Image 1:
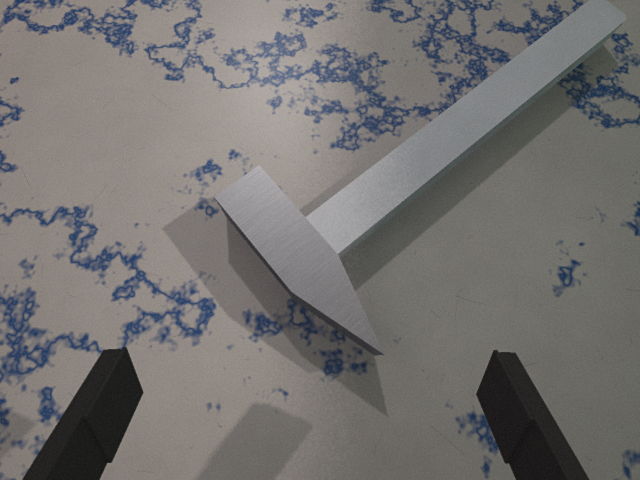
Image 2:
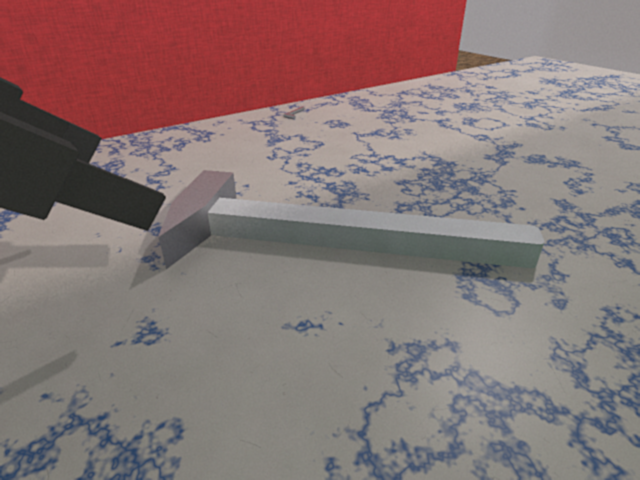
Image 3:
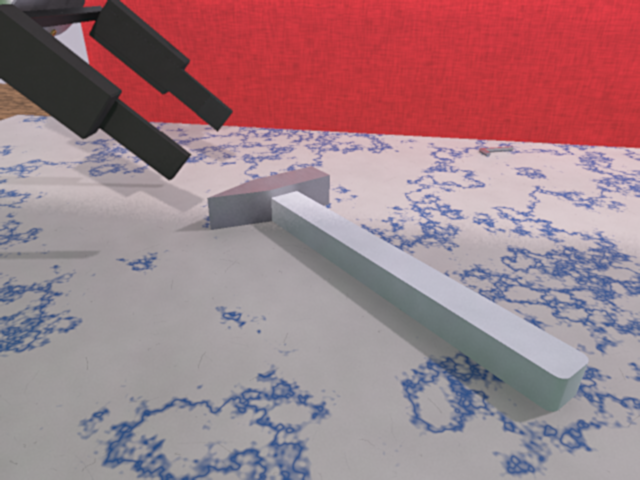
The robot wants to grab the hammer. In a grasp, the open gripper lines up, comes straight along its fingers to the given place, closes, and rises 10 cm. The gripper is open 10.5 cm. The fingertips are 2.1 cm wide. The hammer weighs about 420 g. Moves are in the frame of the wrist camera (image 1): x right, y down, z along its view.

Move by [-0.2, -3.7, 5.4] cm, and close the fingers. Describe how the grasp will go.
It swings in the fingers, since they grip too far from its center of mass.
